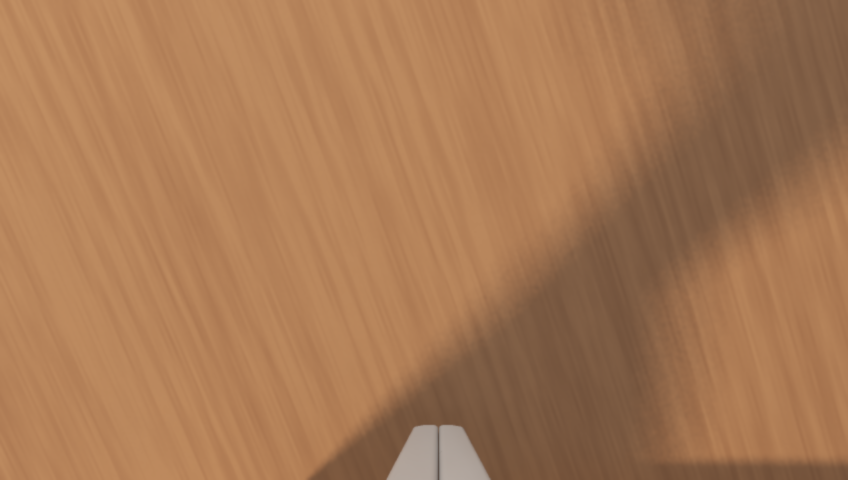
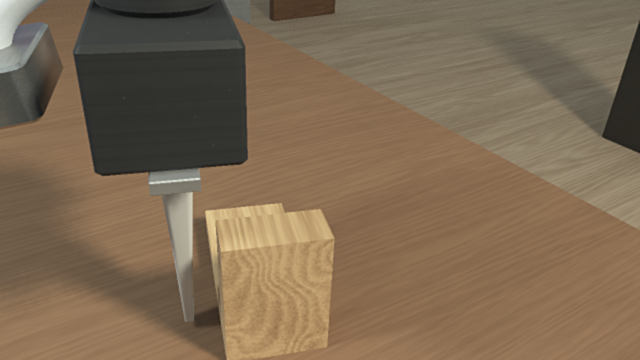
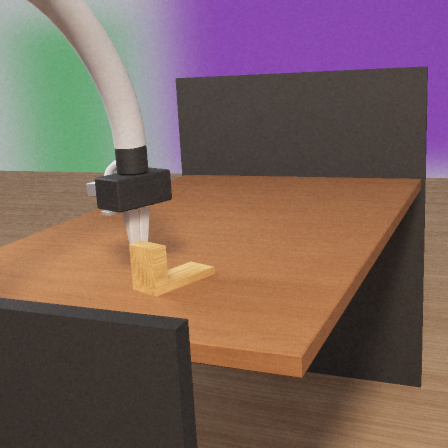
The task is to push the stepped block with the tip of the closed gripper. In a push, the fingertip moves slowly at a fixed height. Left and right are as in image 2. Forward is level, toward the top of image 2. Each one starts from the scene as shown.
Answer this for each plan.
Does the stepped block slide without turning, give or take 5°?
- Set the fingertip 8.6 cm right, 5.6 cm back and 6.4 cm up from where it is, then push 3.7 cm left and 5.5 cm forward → Yes
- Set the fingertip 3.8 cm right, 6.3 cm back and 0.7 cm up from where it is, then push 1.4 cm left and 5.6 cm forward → No
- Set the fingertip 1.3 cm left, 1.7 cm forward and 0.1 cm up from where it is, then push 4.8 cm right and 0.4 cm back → Yes
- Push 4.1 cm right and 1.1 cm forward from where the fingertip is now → No
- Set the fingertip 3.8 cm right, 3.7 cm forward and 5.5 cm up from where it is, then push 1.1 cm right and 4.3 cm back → Yes
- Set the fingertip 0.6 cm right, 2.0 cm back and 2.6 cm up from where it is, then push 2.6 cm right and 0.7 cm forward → No
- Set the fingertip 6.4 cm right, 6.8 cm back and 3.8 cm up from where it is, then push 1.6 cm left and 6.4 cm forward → Yes
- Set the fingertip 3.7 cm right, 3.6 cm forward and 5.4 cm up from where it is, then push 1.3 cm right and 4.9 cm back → Yes
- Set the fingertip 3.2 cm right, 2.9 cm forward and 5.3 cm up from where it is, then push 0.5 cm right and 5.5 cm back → No
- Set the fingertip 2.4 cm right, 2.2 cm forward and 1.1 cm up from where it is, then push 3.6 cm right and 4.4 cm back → No
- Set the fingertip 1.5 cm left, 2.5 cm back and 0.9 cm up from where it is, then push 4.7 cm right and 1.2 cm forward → No
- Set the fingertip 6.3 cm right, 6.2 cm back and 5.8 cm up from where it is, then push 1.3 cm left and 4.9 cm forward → Yes
